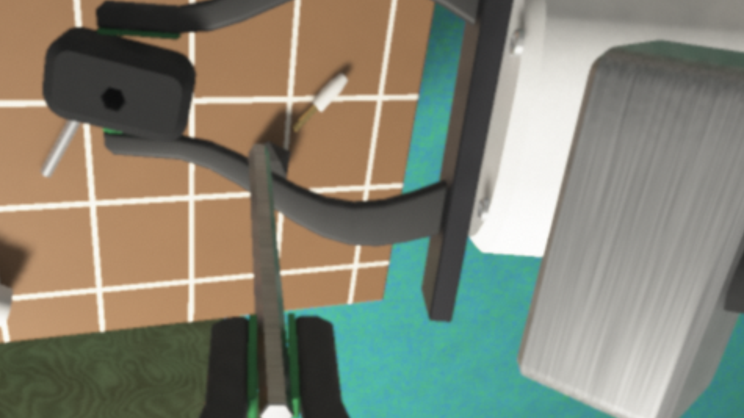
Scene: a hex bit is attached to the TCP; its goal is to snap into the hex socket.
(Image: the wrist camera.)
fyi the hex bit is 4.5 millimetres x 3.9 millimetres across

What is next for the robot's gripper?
Swing the hex bit's rear end 6 deg up in the image, pivoting on its tip. Roll it 12 deg clockwise, as seen from its rear end. Shift the hex bit 31 mm left and 10 mm up in the image. Then push it straight in.
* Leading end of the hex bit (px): (258, 152)
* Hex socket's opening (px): (113, 98)
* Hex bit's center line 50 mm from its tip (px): (267, 276)
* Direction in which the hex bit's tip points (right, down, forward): [-0.07, -0.61, 0.79]
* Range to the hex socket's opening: 17.2 cm
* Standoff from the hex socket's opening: 8 mm
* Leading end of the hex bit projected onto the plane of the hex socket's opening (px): (257, 141)
